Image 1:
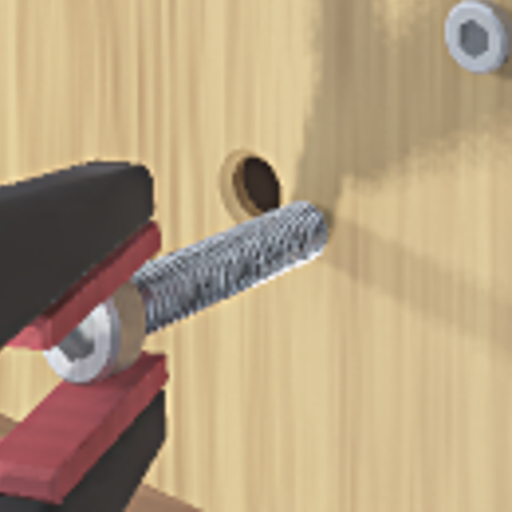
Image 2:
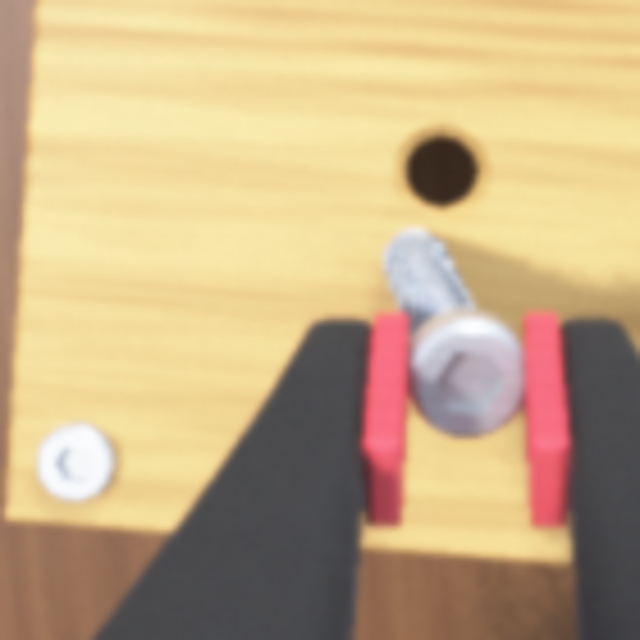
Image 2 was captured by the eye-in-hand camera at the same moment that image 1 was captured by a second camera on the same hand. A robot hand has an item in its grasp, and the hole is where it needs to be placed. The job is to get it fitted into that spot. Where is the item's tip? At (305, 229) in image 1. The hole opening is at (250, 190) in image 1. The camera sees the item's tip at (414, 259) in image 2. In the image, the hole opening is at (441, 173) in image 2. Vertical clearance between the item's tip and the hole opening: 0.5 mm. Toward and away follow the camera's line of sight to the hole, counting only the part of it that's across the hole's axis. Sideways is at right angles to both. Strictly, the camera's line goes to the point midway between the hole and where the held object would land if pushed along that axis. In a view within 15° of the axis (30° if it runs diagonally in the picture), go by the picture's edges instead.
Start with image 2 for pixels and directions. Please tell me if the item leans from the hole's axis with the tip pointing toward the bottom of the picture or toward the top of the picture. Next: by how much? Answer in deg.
5.4° up
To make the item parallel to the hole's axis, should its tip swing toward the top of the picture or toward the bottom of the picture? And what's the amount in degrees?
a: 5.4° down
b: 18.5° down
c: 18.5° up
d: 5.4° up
a
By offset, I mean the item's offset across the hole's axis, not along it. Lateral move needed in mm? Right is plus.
2 mm
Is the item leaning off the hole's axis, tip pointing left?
yes
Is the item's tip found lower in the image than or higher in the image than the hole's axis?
lower
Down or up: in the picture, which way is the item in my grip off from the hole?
down
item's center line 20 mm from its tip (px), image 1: (169, 288)
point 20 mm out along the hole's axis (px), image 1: (94, 274)
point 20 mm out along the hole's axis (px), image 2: (438, 207)
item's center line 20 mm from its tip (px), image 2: (447, 332)
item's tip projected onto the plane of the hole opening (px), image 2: (414, 258)
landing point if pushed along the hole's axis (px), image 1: (309, 227)
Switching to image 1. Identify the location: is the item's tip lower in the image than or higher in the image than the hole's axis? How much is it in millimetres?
5 mm lower
